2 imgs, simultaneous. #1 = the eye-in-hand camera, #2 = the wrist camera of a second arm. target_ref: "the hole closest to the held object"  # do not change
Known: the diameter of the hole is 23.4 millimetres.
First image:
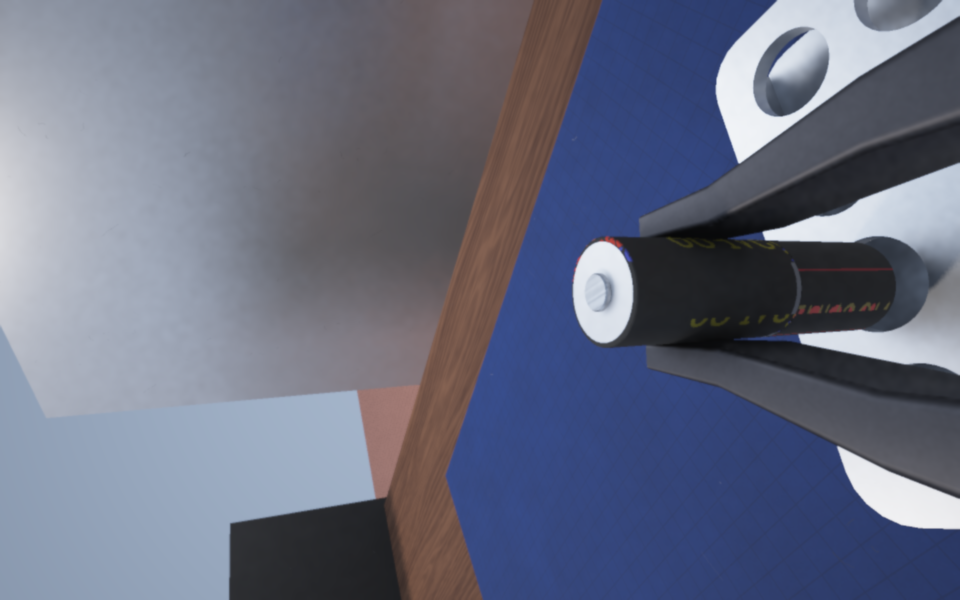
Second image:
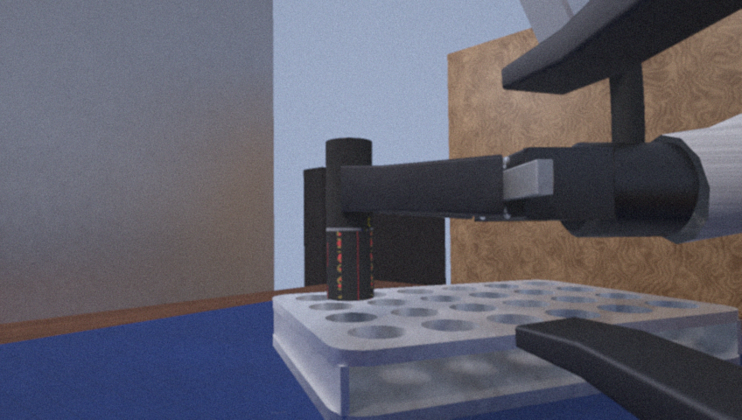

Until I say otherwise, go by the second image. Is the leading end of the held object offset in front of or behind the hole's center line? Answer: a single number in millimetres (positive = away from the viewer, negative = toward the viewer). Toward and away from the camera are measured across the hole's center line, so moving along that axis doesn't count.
-0.4
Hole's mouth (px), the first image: (873, 284)
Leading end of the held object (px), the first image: (848, 286)
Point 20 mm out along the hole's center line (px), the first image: (816, 285)
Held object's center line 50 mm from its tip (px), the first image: (683, 290)
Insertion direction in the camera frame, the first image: [0.92, -0.03, 0.38]
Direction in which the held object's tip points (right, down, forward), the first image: [0.92, -0.03, 0.38]
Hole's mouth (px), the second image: (351, 317)
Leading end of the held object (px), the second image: (350, 297)
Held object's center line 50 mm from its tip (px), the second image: (349, 185)
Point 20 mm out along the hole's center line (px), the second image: (351, 272)
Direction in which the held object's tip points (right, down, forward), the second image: [0.01, 1.00, -0.03]
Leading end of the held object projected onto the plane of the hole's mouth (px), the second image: (350, 317)
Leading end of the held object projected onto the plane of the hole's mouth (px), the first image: (872, 285)

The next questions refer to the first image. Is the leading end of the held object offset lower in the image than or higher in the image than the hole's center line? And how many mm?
Lower, 0.4 mm
